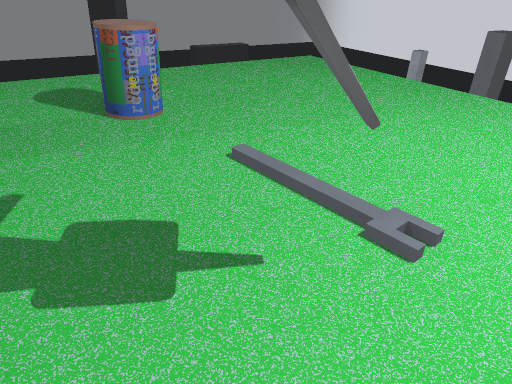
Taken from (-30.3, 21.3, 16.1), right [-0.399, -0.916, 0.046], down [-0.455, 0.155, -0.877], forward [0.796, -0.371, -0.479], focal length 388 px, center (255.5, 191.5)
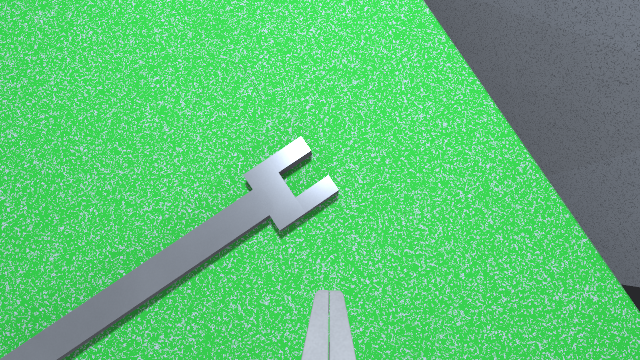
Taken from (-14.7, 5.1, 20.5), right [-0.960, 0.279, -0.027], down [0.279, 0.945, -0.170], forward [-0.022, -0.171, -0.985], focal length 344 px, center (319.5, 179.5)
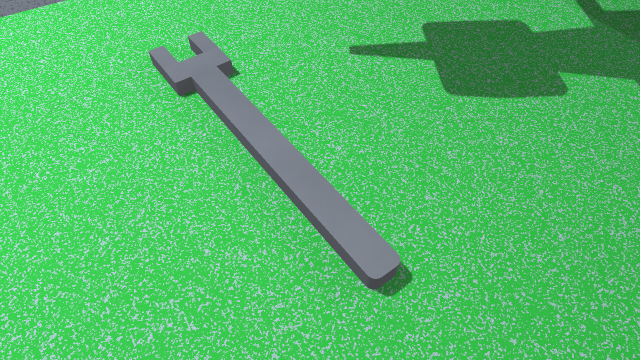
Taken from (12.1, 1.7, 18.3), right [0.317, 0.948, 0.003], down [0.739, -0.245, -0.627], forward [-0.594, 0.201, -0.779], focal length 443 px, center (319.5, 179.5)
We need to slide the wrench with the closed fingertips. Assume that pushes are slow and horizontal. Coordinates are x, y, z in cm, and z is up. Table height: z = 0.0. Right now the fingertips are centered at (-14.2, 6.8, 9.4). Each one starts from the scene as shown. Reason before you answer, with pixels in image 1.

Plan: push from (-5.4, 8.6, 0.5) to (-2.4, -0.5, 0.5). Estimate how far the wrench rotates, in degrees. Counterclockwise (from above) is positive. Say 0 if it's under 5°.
Center of mass: (323, 192)
Path: (267, 196) to (338, 167)
Looking along the push, its line passes 2.4 cm left of the center of mass.
Pushing on the left turns it clockwise.
Answer: -35

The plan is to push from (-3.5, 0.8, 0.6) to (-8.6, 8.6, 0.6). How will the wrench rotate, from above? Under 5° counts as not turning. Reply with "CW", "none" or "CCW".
Center of mass: (323, 192)
Path: (333, 173) to (284, 215)
Looking along the push, its line passes 0.8 cm right of the center of mass.
Pushing on the right turns it counterclockwise.
Answer: CCW

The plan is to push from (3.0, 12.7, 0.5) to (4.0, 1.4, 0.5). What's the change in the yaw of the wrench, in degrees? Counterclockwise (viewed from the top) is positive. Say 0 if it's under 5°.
Center of mass: (323, 192)
Path: (191, 162) to (290, 145)
Looking along the push, its line passes 10.0 cm left of the center of mass.
Pushing on the left turns it clockwise.
Answer: -25

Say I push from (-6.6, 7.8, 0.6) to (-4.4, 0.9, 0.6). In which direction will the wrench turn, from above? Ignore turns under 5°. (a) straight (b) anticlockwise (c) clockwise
Center of mass: (323, 192)
Path: (282, 201) to (337, 177)
Looking along the push, its line passes 1.0 cm left of the center of mass.
Pushing on the left turns it clockwise.
Answer: c

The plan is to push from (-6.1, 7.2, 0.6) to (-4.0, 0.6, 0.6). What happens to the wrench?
Center of mass: (323, 192)
Path: (286, 196) to (338, 174)
Looking along the push, its line passes 1.3 cm left of the center of mass.
Pushing on the left turns it clockwise.
Answer: It slides, and turns clockwise by about 25° (seen from above).

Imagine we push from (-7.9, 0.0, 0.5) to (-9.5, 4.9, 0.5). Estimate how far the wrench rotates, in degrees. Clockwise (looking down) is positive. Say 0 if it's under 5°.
Center of mass: (323, 192)
Path: (370, 194) to (332, 213)
Looking along the push, its line passes 2.7 cm left of the center of mass.
Pushing on the left turns it clockwise.
Answer: 19
